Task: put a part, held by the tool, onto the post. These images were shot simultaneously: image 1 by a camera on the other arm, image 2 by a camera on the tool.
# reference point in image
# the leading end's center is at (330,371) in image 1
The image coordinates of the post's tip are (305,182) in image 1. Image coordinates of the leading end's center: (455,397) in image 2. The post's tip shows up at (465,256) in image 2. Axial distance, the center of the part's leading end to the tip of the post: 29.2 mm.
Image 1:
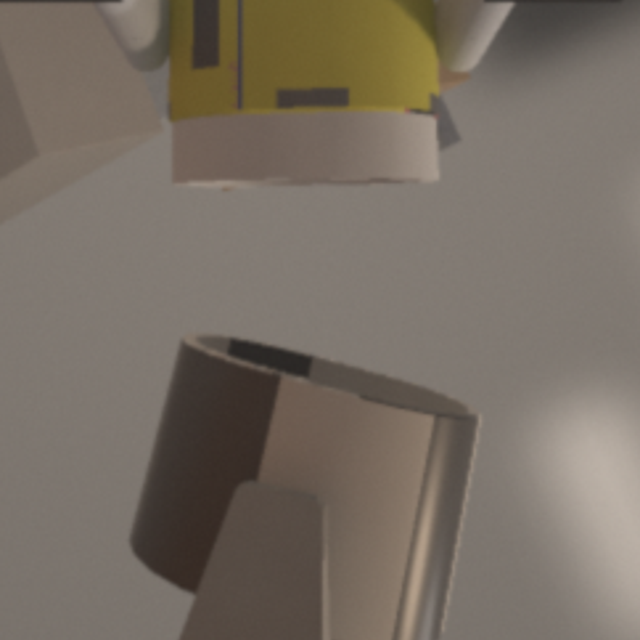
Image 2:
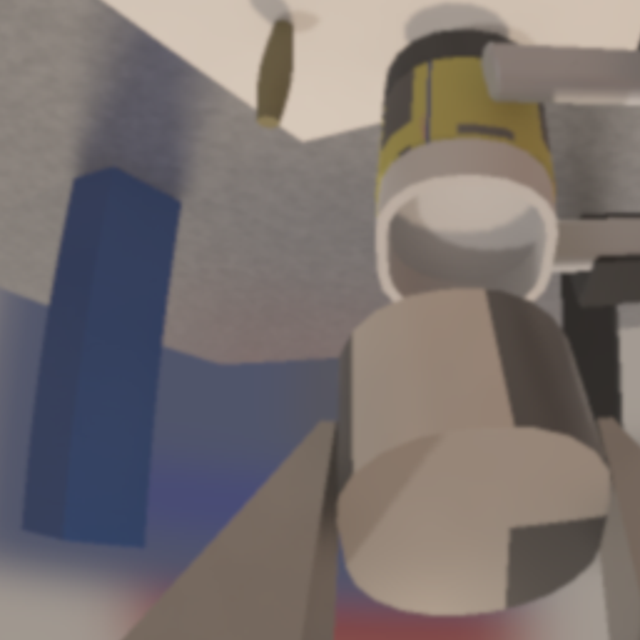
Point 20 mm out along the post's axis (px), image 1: (307,312)
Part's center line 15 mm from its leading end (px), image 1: (307,473)
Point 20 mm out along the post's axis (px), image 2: (468,342)
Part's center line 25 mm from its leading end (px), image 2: (472,513)
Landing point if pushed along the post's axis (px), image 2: (453,266)
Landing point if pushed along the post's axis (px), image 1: (326,182)
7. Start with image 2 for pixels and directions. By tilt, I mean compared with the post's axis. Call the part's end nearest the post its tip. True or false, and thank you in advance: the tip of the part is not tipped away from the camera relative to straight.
False
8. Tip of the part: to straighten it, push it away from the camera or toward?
Toward
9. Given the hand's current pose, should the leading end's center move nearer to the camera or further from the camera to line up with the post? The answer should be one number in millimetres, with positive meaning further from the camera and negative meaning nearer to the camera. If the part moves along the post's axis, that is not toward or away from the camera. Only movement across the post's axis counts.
-3.0
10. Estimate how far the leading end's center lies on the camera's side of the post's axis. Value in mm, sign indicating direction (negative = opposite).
-3.0
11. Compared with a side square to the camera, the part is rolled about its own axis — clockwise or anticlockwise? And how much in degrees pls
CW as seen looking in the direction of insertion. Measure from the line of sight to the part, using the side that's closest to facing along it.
Clockwise, 5°
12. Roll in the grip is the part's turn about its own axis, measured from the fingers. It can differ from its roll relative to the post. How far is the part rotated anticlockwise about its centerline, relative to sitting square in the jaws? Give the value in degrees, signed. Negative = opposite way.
1
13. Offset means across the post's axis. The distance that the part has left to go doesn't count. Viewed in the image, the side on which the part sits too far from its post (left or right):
Left
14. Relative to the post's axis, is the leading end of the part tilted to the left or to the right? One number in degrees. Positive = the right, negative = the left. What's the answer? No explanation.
-5
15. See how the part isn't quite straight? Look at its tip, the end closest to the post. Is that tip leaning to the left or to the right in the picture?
Left
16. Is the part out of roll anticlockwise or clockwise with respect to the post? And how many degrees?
Anticlockwise, 1°
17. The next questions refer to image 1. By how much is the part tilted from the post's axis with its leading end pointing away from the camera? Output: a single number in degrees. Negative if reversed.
3
